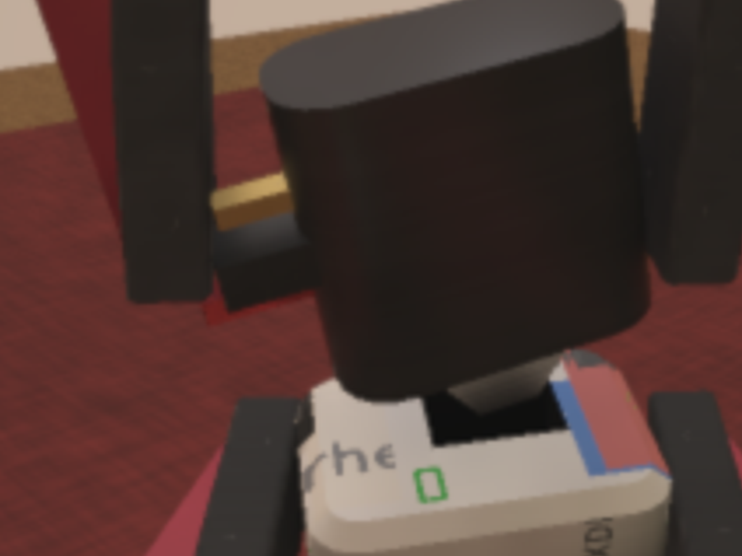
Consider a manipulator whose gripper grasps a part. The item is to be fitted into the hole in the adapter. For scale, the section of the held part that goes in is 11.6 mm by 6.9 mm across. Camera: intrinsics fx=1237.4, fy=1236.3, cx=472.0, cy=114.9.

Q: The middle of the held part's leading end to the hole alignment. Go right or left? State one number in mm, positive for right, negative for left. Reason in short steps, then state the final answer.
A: Tip at (503, 394), hole at (492, 410)
Gap along the axis ≈ 0.6 mm
Pushed straight in, it lands at (503, 399)
Its miss has a component of 10.3 px right
Scale that way ≈ 10.21 px/mm
Offset = 10.3 / 10.21 = 1.0 mm
Answer: -1.0

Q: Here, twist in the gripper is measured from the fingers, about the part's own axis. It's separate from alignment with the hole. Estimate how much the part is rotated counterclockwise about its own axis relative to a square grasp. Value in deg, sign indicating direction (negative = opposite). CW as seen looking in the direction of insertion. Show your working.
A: Across its tip, its midline runs from (474, 403) to (531, 385)
Square in the fingers, that would run from (473, 400) to (532, 388)
So it's rolled about 9° counterclockwise
Answer: 9

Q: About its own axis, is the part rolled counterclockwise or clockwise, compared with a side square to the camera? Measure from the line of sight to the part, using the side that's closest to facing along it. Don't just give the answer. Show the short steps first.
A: Across its tip, its midline runs from (474, 403) to (531, 385)
Square to the camera, that would run from (473, 399) to (533, 389)
So it's rolled about 12° counterclockwise
Answer: Counterclockwise

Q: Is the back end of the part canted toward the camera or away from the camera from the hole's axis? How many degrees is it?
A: Toward, 3 degrees

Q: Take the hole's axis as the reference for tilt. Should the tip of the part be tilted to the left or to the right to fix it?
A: The tip should be tilted to the left.

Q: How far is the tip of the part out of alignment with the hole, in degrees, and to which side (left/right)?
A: 8 degrees, right

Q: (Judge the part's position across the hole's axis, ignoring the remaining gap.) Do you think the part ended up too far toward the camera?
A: No

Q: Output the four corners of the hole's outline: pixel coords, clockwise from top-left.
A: (418, 391), (548, 375), (570, 430), (432, 448)

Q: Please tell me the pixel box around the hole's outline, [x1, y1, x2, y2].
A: [418, 375, 570, 448]

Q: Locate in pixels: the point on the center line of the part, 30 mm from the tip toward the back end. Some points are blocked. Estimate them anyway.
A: (457, 129)

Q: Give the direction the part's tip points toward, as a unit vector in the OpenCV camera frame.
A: [0.14, 0.87, 0.46]

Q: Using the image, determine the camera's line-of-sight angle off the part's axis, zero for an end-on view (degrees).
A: 50 degrees

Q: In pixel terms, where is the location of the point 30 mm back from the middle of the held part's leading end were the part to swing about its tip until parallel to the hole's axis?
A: (505, 120)
